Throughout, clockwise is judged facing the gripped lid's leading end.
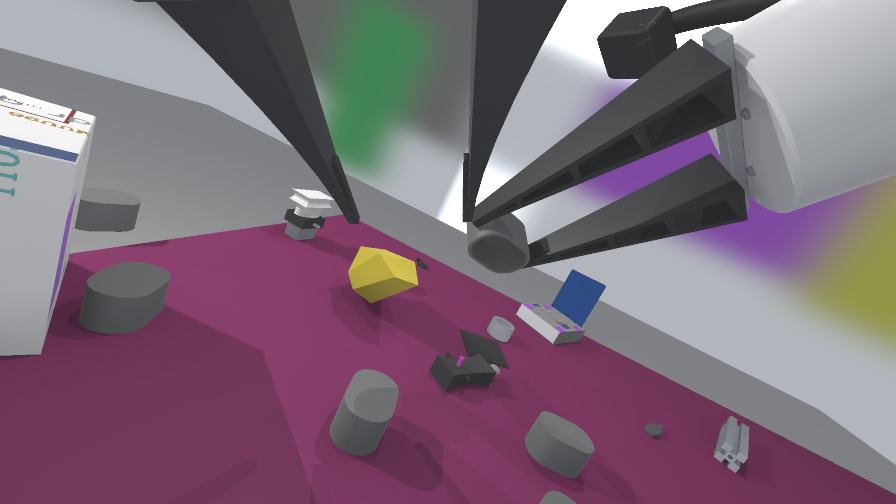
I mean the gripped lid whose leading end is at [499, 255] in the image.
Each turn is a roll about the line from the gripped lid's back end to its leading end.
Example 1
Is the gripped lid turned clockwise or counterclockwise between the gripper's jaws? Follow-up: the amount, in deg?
8 deg counterclockwise

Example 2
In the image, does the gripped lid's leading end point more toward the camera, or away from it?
toward
